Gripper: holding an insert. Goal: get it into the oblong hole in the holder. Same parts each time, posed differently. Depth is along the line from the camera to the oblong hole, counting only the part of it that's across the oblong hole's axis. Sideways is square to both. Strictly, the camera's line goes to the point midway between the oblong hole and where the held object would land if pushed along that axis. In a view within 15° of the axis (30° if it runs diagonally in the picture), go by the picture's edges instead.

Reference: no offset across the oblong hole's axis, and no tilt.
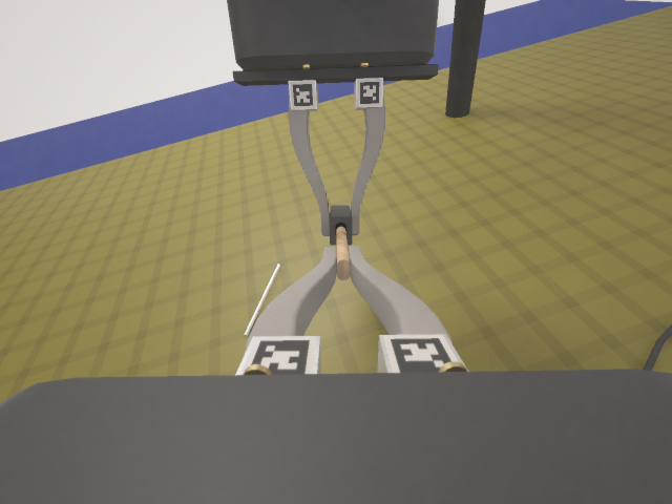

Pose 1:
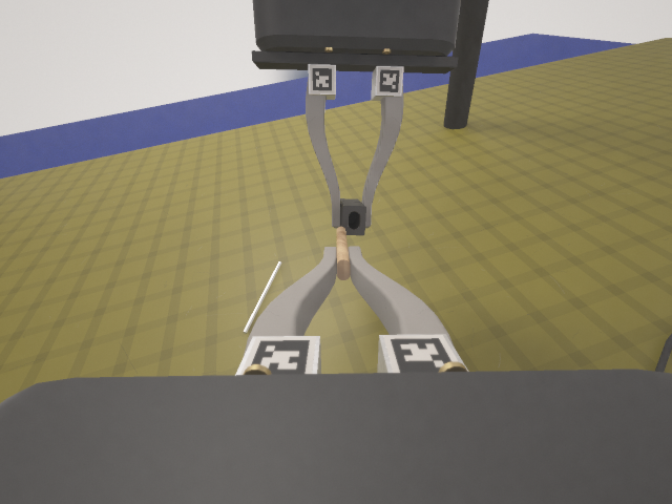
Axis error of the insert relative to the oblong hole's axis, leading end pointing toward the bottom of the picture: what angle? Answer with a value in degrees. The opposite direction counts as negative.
-3
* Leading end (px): [341, 234]
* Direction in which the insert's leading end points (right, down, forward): [-0.01, -0.33, 0.94]
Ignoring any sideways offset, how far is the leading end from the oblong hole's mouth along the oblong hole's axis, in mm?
Unclear when looking along the axis: about 0 to 15 mm. A side view would settle it.

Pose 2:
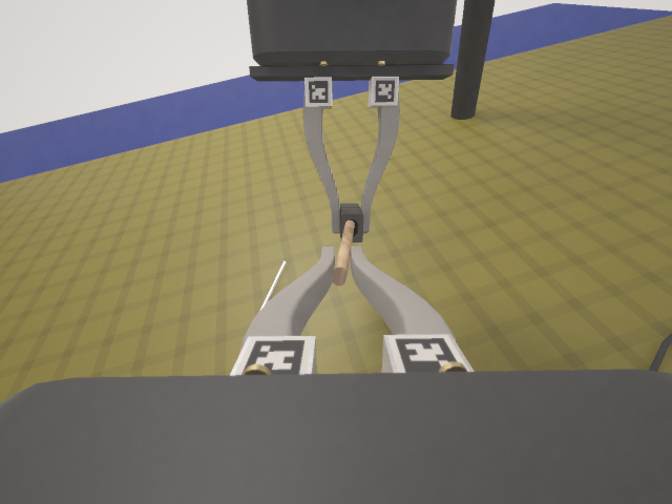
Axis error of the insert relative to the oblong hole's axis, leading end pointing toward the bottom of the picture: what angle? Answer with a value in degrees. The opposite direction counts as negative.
-7
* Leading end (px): [349, 227]
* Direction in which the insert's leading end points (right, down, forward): [0.10, -0.45, 0.89]
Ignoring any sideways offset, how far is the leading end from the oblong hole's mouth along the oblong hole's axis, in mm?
Unclear when looking along the axis: about 0 to 22 mm. A side view would settle it.

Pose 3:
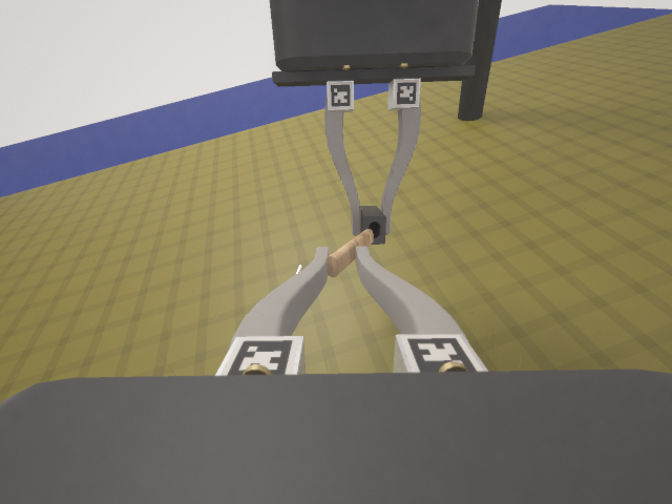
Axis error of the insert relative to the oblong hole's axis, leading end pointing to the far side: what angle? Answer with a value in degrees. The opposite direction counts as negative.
11
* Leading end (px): [368, 236]
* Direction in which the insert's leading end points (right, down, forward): [0.36, -0.28, 0.89]
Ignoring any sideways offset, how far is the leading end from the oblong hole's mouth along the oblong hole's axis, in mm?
Unclear from this far: about 1 to 23 mm. A closer look would help.

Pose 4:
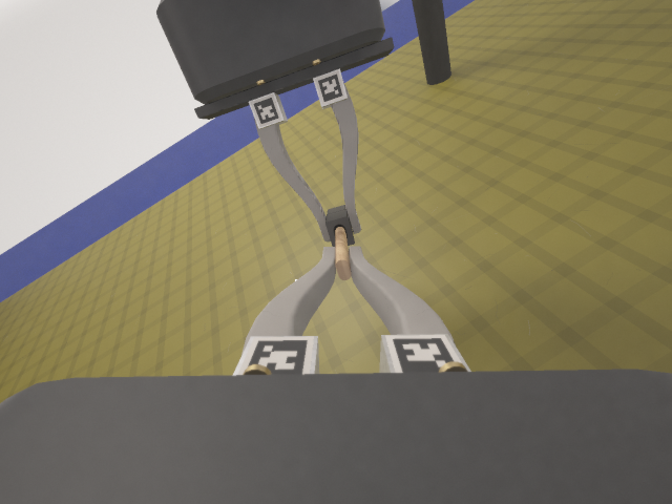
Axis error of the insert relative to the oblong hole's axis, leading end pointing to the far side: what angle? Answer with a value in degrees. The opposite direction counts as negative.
0
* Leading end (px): [341, 234]
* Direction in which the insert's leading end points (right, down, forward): [-0.01, -0.33, 0.94]
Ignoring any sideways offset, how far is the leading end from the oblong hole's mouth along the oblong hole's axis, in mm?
Unclear from this far: about 0 to 14 mm. A closer look would help.

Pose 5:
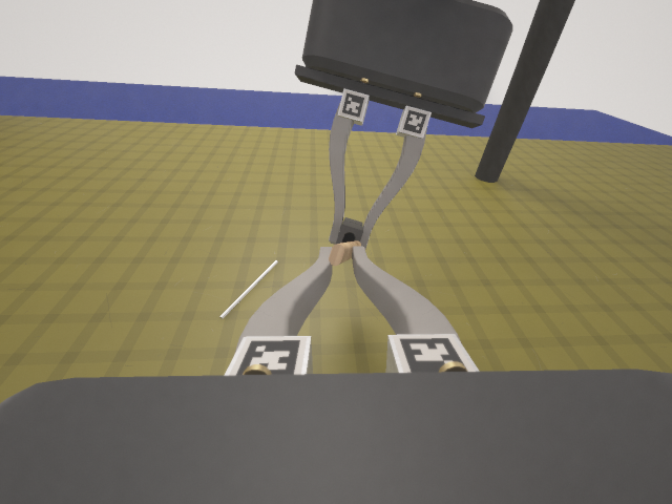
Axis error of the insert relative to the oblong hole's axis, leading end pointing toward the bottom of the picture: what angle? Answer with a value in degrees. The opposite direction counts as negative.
9
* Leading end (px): [355, 248]
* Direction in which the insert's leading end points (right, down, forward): [0.19, -0.07, 0.98]
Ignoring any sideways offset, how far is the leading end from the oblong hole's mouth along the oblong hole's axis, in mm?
Unclear when looking along the axis: about 0 to 18 mm. A side view would settle it.

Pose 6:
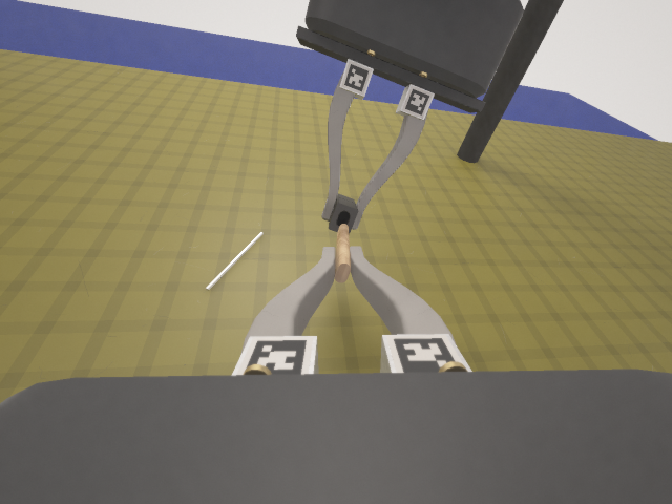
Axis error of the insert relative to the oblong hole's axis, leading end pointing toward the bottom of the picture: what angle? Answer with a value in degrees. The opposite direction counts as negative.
-3
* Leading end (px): [342, 230]
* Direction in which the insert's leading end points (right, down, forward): [0.01, -0.39, 0.92]
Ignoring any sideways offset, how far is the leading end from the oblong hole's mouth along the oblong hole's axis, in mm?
Unclear when looking along the axis: about 2 to 24 mm. A side view would settle it.

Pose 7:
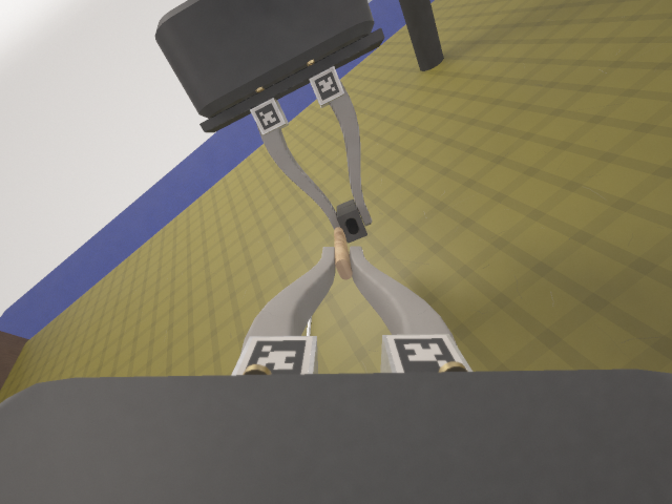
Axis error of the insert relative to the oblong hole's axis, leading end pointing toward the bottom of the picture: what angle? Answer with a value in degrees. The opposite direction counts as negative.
1
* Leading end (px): [339, 234]
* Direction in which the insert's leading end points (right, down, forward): [-0.03, -0.32, 0.95]
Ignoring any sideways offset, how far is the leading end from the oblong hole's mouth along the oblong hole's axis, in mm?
Unclear when looking along the axis: about 0 to 19 mm. A side view would settle it.
